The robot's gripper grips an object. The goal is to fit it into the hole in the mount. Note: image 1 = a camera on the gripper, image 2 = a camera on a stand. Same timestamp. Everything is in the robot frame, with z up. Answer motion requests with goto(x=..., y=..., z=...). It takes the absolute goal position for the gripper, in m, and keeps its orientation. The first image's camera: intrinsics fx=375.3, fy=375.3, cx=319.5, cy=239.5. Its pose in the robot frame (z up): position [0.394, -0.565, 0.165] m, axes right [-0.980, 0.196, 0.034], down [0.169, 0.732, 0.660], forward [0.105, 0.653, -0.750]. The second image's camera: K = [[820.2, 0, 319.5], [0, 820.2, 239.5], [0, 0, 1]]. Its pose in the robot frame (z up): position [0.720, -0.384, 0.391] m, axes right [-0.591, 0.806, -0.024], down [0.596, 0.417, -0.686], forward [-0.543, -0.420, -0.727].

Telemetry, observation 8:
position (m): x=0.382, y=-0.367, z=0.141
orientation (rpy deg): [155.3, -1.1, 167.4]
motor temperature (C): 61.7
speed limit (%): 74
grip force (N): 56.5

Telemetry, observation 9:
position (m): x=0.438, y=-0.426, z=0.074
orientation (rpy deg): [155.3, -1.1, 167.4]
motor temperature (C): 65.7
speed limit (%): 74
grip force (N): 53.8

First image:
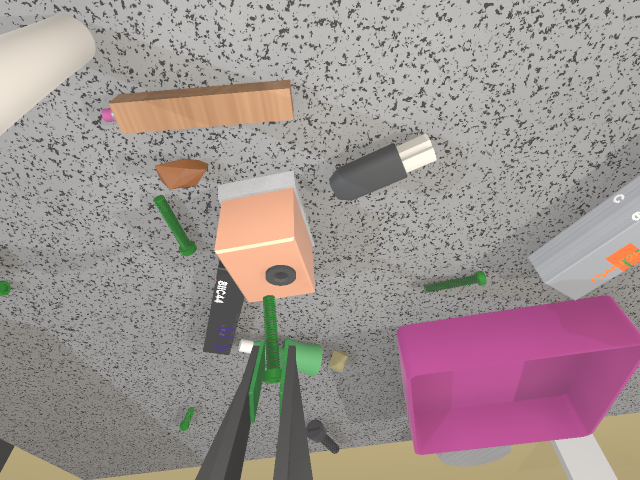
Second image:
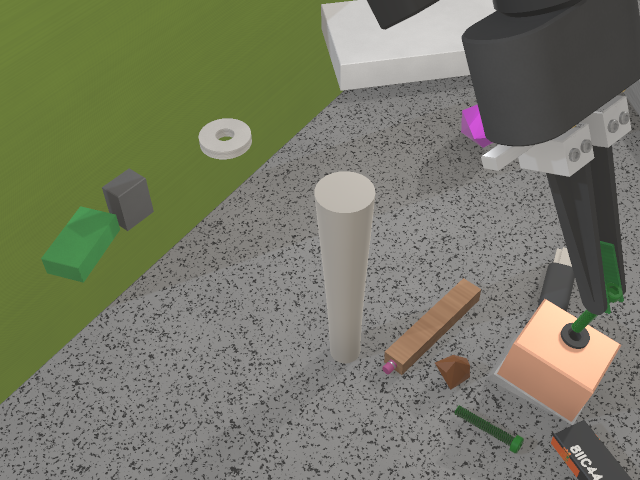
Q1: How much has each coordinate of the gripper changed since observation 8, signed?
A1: x=0.056, y=-0.059, z=-0.067
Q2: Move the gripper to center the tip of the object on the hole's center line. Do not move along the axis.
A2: goto(x=0.433, y=-0.424, z=0.074)
